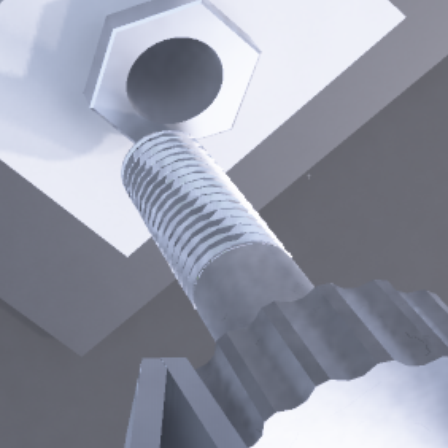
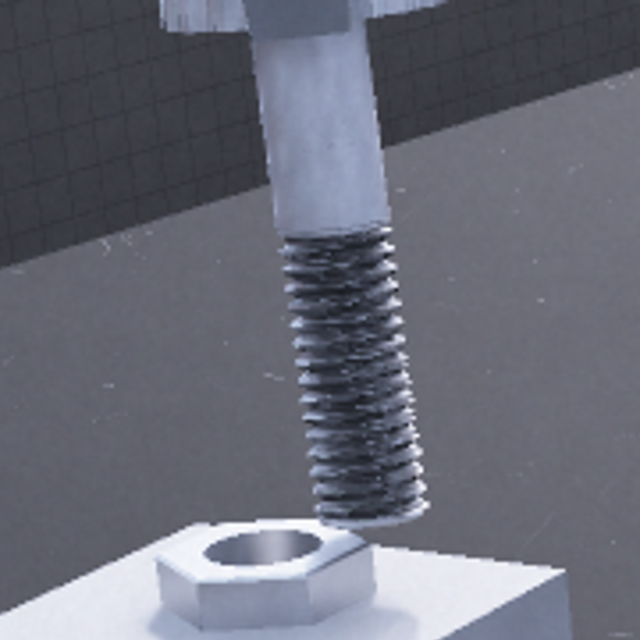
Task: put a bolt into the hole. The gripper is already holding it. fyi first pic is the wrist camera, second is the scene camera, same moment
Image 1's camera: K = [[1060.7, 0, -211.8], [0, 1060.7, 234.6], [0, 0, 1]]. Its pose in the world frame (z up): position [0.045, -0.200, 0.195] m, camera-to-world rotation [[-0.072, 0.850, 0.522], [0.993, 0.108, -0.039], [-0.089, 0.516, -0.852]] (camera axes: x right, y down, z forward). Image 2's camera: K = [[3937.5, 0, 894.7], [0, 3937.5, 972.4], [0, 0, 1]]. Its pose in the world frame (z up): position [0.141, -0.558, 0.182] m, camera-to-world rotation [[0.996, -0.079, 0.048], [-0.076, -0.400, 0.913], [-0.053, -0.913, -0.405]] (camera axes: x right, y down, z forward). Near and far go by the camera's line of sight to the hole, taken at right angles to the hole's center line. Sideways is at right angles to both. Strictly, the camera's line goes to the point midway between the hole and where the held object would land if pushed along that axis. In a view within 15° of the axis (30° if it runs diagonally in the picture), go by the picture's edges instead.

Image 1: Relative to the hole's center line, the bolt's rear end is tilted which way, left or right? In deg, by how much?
Right, 5.0 degrees
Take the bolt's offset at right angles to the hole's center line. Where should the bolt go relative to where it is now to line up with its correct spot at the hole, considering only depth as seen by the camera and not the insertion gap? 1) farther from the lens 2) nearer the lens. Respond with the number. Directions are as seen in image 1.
2
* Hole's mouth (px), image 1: (174, 81)
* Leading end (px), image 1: (162, 166)
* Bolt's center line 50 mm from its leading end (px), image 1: (318, 393)
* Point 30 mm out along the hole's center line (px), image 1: (234, 188)
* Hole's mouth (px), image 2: (263, 547)
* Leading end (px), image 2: (372, 517)
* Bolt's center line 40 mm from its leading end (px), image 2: (321, 133)
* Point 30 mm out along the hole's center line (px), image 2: (228, 266)
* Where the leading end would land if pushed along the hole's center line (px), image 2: (375, 536)
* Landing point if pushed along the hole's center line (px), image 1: (158, 159)
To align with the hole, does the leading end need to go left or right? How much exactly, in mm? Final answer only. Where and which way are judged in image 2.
Left, 11.8 mm
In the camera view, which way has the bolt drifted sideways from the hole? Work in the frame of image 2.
To the right
